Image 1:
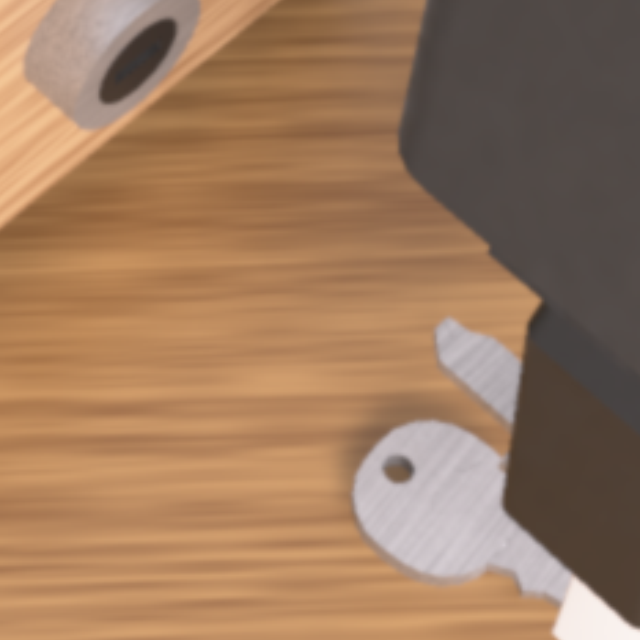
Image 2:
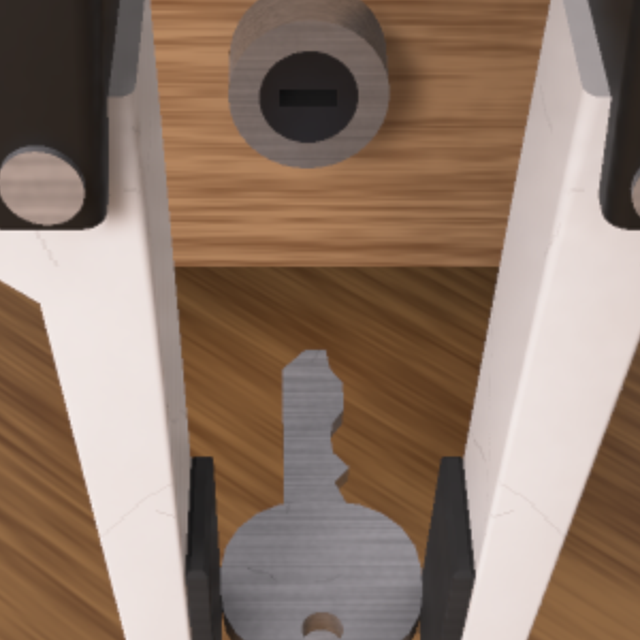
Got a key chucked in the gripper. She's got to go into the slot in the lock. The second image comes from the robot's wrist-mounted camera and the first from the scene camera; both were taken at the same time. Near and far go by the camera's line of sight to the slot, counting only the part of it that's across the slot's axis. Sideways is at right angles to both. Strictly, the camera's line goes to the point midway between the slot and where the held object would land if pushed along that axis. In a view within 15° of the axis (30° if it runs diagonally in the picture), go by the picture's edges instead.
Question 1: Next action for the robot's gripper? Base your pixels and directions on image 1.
It's lined up and straight, so guide it straight in.
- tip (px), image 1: (440, 326)
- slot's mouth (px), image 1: (138, 61)
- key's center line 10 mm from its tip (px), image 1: (507, 386)
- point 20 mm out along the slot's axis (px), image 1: (257, 166)
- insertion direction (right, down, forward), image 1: [-0.67, -0.59, 0.45]
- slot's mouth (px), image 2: (308, 98)
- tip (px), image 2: (315, 356)
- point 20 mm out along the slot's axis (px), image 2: (310, 194)
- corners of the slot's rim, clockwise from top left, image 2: (279, 89), (338, 89), (337, 106), (279, 106)
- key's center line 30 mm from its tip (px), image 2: (320, 570)
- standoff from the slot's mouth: 49 mm
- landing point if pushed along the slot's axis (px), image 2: (309, 98)
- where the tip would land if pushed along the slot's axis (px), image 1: (138, 60)
